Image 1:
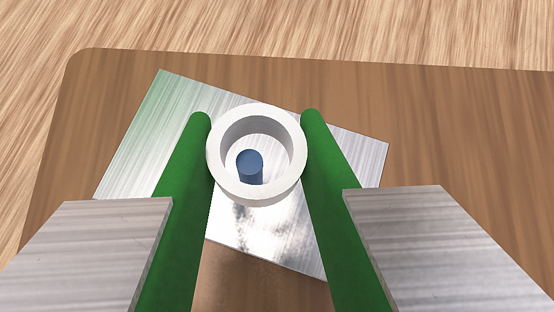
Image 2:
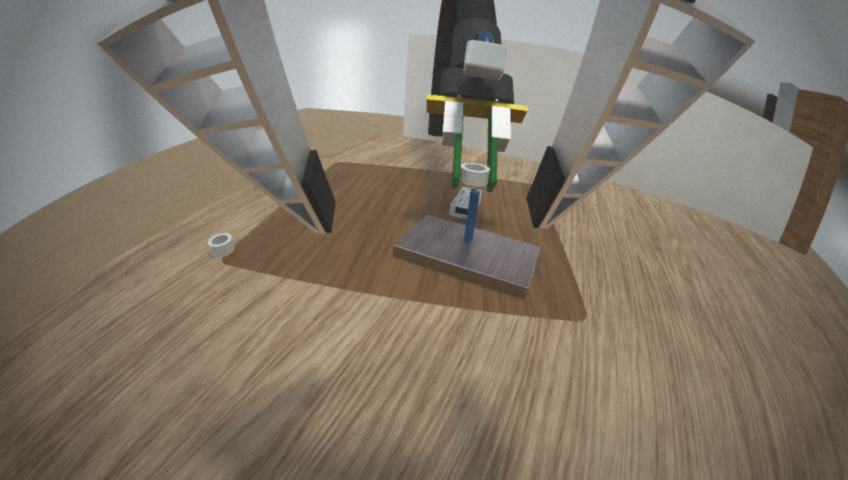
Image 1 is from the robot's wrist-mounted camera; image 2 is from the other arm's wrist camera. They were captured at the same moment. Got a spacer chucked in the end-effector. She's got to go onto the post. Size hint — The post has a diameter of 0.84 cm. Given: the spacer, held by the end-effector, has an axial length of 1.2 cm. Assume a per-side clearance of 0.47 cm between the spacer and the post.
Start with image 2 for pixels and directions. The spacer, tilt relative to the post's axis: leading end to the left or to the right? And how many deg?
0°

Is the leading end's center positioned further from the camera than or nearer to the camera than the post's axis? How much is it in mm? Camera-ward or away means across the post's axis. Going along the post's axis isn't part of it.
Further, 2.8 mm

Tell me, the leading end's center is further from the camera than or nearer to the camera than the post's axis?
Further
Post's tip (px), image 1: (249, 161)
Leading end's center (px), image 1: (257, 163)
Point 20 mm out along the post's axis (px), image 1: (246, 138)
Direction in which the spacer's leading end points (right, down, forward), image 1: [-0.05, 0.30, 0.95]
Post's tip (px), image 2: (475, 192)
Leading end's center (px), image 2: (473, 181)
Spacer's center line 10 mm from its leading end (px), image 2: (474, 170)
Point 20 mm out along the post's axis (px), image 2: (478, 169)
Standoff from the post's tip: 8.5 mm
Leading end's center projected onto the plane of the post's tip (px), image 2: (472, 190)
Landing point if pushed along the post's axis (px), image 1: (257, 171)
